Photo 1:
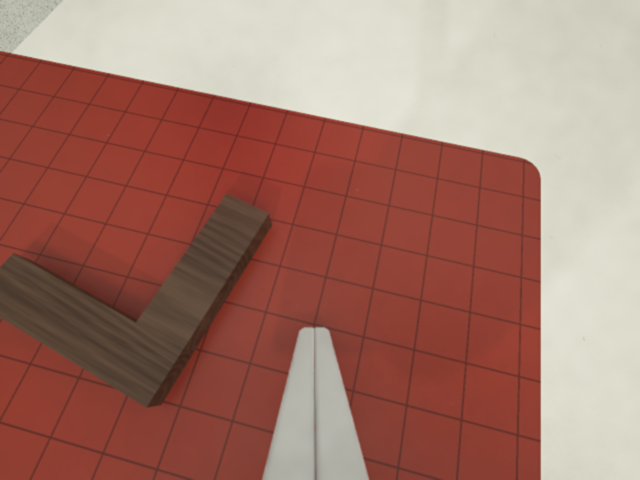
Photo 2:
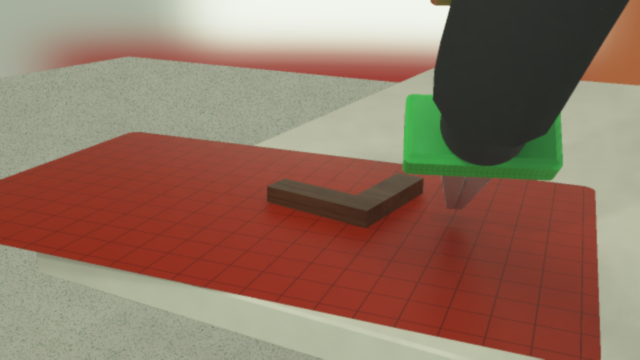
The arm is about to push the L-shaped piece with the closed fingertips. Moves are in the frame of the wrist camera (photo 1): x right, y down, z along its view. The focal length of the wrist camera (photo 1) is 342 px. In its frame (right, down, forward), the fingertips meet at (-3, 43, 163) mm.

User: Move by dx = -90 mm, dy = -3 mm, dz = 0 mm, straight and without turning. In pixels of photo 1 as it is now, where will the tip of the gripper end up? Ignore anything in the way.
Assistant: (125, 325)

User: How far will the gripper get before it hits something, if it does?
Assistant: About 48 mm
